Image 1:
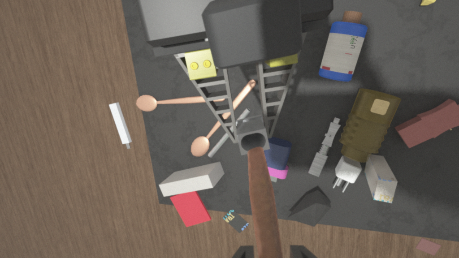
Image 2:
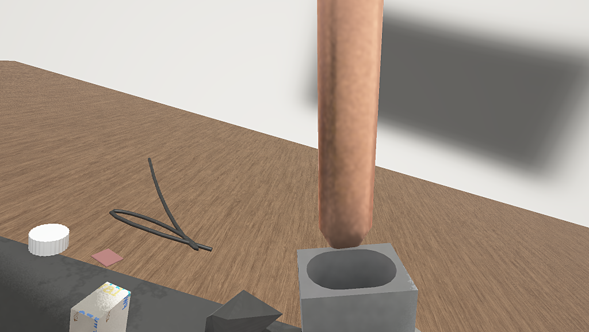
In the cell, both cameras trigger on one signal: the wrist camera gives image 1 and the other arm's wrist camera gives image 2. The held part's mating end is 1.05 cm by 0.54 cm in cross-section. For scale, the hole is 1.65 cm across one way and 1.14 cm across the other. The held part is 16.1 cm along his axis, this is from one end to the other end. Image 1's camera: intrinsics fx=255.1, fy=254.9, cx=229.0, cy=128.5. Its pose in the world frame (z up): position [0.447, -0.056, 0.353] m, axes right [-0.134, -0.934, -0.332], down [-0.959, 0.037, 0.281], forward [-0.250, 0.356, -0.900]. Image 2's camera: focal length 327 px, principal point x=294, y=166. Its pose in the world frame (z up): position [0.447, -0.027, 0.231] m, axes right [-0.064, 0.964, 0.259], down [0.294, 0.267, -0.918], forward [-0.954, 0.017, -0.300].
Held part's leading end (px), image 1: x=255, y=150
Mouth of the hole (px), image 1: x=253, y=142
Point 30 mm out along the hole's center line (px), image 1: x=256, y=157
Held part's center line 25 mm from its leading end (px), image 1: x=257, y=163
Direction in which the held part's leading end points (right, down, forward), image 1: [0.05, -0.23, 0.97]
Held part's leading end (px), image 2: x=344, y=243
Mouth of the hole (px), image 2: x=350, y=267
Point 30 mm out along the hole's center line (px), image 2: x=351, y=105
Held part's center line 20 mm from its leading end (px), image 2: x=347, y=146
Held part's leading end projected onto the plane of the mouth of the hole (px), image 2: x=344, y=252
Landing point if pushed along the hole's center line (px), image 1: x=255, y=149

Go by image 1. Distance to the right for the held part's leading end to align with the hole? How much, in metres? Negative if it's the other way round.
-0.0002

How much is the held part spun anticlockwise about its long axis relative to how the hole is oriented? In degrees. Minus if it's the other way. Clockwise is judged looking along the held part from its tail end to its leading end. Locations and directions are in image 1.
+6

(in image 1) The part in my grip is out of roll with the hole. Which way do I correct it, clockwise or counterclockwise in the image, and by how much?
Clockwise, by 6°.

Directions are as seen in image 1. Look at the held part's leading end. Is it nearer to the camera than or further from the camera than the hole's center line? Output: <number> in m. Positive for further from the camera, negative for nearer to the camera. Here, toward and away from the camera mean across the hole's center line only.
+0.0050

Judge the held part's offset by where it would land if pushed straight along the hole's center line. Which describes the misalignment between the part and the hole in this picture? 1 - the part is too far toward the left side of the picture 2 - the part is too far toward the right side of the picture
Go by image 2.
1

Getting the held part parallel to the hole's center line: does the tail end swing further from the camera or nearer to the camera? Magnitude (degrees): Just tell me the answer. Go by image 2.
0°
